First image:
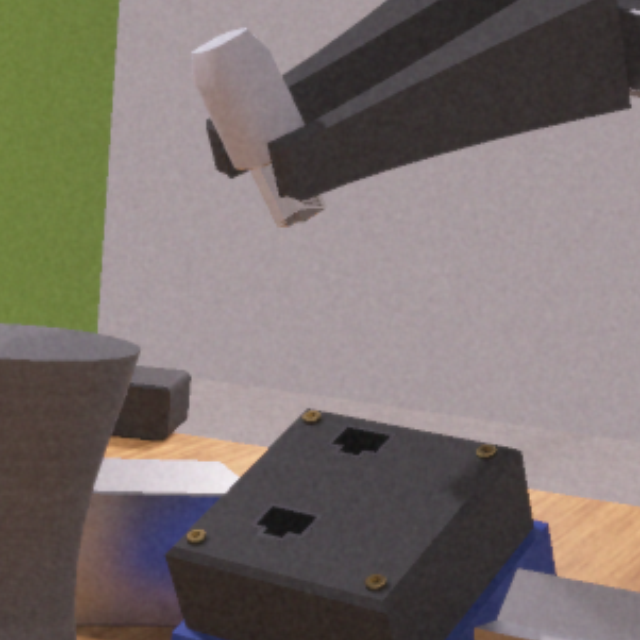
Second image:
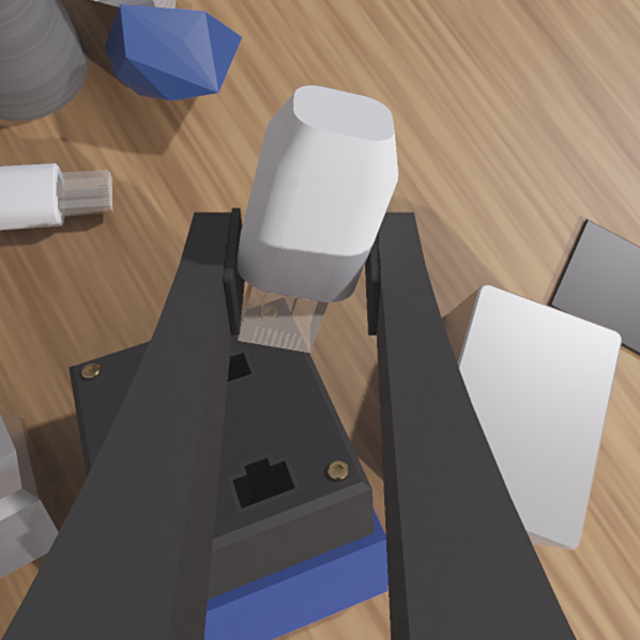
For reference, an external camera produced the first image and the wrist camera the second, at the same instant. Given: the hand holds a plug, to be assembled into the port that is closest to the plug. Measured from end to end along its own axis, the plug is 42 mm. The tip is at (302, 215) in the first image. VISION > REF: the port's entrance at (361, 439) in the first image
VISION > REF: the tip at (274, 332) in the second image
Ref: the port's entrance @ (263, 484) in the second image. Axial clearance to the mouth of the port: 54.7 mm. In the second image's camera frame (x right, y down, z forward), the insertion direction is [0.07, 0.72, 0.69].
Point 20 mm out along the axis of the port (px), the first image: (345, 366)
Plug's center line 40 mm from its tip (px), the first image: (222, 49)
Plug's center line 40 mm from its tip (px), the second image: (340, 125)
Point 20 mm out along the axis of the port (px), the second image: (251, 434)
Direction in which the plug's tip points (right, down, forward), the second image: [-0.24, 0.75, 0.62]
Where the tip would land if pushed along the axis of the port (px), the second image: (302, 494)
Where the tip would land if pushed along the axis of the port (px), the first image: (348, 421)
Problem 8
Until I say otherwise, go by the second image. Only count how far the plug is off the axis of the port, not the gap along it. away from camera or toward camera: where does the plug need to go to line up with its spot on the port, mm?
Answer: away from camera, 4 mm
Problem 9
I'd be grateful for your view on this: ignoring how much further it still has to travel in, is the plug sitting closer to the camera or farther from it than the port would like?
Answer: closer
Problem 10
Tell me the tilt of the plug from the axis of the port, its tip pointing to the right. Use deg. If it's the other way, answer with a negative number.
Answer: -18
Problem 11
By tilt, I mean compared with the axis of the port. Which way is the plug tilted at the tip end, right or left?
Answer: Left
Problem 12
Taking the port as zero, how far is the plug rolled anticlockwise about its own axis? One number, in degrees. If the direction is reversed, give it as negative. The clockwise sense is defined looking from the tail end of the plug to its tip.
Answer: -21
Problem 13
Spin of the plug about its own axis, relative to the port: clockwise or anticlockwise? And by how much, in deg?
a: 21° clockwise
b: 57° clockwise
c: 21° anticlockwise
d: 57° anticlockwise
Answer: a
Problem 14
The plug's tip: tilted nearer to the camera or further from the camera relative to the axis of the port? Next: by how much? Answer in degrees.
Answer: 0°
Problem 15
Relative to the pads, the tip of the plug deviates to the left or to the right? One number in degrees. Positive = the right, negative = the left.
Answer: -14
